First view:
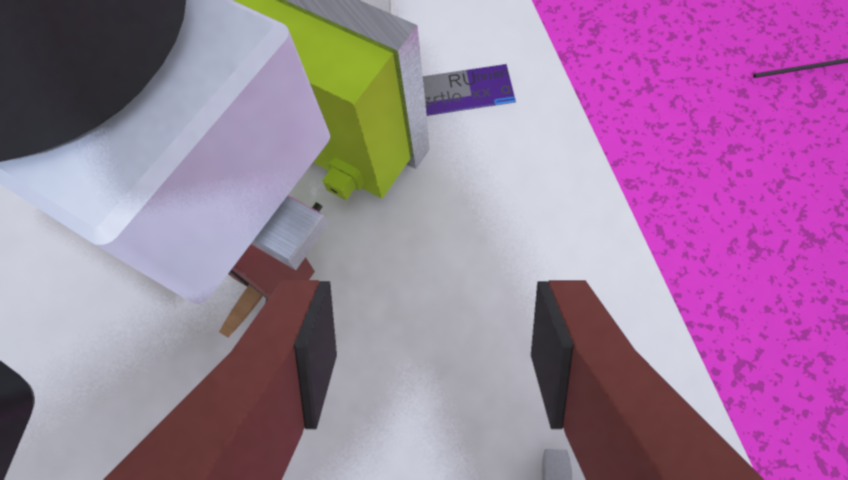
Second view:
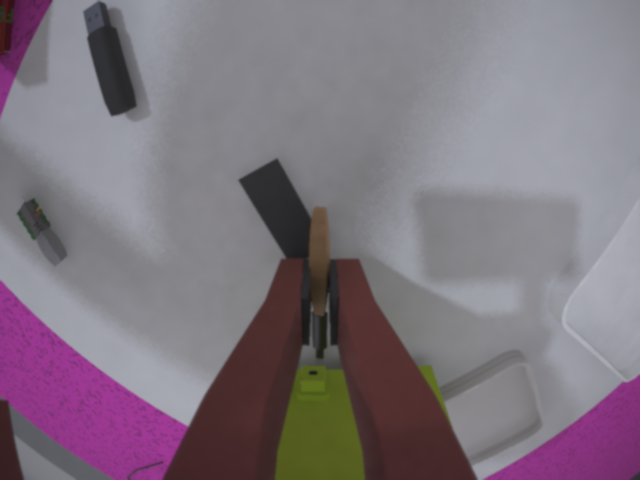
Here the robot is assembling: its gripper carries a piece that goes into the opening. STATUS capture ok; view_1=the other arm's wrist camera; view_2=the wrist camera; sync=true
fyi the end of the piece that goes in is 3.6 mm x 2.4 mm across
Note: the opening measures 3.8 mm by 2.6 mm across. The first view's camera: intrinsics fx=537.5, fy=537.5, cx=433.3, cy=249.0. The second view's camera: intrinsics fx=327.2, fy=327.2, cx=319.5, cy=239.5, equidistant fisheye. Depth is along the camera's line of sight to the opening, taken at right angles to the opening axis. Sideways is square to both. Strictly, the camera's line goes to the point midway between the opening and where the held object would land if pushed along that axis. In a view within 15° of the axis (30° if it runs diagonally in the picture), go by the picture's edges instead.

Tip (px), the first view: x=319, y=204
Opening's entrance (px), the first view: x=333, y=190
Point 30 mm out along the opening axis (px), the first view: x=291, y=249
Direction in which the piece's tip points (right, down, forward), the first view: [0.51, -0.81, 0.30]
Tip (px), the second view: x=319, y=357
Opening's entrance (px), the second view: x=313, y=372
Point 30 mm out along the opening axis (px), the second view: x=312, y=318
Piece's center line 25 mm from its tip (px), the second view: x=319, y=309
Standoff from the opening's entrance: 8 mm
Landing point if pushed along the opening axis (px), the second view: x=319, y=369
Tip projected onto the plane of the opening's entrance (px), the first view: x=329, y=190

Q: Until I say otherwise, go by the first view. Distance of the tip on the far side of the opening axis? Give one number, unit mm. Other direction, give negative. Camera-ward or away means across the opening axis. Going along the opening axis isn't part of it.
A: 3

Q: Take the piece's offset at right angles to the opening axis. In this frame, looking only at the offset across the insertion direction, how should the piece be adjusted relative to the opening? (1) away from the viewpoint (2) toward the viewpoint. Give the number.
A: 2

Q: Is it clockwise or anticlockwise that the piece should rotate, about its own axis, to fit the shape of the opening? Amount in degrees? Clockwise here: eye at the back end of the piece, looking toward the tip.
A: Unclear from this view: somewhere between 1° anticlockwise and 36° anticlockwise. I'd look again from closer, or from another side.

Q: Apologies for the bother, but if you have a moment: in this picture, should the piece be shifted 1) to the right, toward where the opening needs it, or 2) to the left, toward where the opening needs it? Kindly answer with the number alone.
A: 1

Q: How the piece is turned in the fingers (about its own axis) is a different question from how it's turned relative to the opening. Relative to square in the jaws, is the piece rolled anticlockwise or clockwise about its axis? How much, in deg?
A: Hard to tell from this view: somewhere between 38° clockwise and 3° clockwise. A closer look or another angle would help.

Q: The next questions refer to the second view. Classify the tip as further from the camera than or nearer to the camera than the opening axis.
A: Further

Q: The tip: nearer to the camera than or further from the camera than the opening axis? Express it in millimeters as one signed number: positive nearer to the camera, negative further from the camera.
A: -2
